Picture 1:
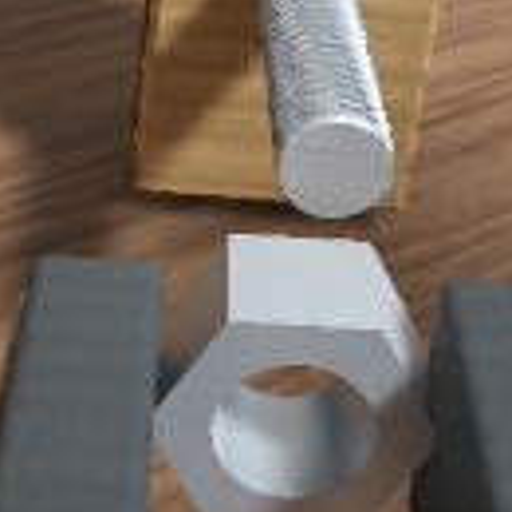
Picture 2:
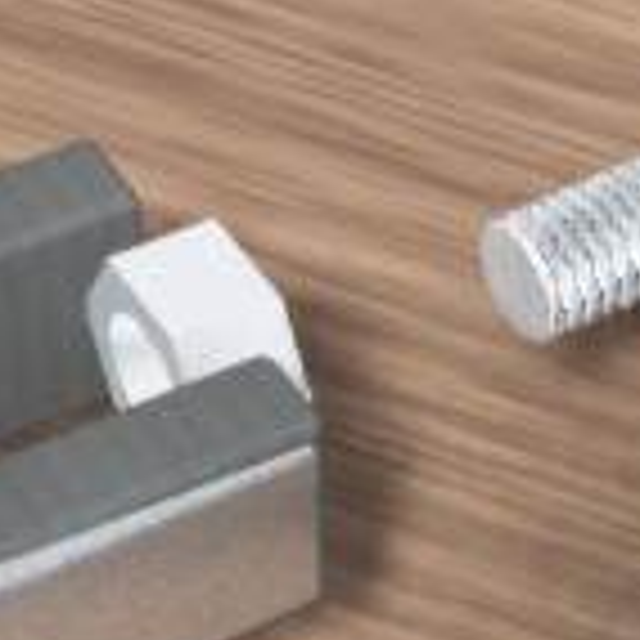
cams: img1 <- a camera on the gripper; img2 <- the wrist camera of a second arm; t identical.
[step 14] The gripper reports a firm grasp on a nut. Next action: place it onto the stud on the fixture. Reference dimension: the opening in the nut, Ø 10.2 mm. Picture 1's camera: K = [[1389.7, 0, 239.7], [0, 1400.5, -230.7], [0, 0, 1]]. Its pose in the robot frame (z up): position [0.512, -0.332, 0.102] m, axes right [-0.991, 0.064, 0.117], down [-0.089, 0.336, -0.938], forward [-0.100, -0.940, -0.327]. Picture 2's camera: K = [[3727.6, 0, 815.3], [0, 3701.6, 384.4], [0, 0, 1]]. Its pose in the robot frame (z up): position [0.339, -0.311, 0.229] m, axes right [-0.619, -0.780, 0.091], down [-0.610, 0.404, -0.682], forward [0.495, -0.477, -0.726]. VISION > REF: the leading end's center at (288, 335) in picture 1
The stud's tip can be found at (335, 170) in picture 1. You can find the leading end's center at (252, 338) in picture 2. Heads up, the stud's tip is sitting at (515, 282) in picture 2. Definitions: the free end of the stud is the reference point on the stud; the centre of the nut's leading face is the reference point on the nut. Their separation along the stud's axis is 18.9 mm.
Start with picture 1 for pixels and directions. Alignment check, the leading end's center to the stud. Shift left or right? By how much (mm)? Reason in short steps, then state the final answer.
Leading end at (288, 335), stud at (335, 170)
Gap along the axis ≈ 18.9 mm
Pushed straight on, it lands at (272, 166)
Its miss has a component of 61.7 px left
Scale that way ≈ 12.43 px/mm
Offset = 61.7 / 12.43 = 5.0 mm
Answer: 5.0 mm right
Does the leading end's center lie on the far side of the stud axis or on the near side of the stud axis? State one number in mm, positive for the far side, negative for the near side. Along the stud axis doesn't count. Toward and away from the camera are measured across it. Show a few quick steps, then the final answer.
Picture 1: leading end at (288, 335), stud at (335, 170)
Picture 2: leading end at (252, 338), stud at (515, 282)
Let g be the gap along the axis, d the offset away from picture 1's camera, and s the offset to the right in picture 1
s ≈ -5.0 mm
In picture 1 it looks 10.0 mm out along the axis: 0.59 g + 0.81 d + 0.03 s = 10.0
In picture 2 it looks 18.6 mm out along the axis: 0.91 g + 0.25 d - 0.32 s = 18.6
Solving: g = 19.1 mm, d = -1.3 mm
Answer: -1.3
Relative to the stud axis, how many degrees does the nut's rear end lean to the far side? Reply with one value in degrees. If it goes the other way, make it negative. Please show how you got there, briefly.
If it were straight, the nut would be seen about 42° from end-on
It's seen about 41° from end-on
Its rear end leans 42 - 41 = 1° to the near side, so its leading end points to the far side
Answer: -1
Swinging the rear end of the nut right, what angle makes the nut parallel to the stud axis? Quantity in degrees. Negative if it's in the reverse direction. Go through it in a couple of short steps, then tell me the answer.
Leading end at (288, 335)
10 mm back along its center line: (294, 451)
If it were straight, that would be at (299, 453)
The difference has a component of 4.4 px left
At about 16.46 px/mm, that's 4.4 / 16.46 = 0.3 mm
Its rear end leans asin(0.3 / 10) = 2° that way, so its leading end points right
Answer: 2
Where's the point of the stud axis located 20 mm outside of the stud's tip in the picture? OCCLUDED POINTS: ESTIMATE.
(365, 351)
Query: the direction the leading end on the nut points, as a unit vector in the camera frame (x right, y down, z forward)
[-0.01, -0.32, 0.95]
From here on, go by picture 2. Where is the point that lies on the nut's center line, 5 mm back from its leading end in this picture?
(189, 363)
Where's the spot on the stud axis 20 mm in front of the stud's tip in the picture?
(276, 388)
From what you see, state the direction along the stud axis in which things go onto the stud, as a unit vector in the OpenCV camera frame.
[0.80, -0.39, 0.46]
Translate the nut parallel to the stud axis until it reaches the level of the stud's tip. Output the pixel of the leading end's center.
(476, 241)
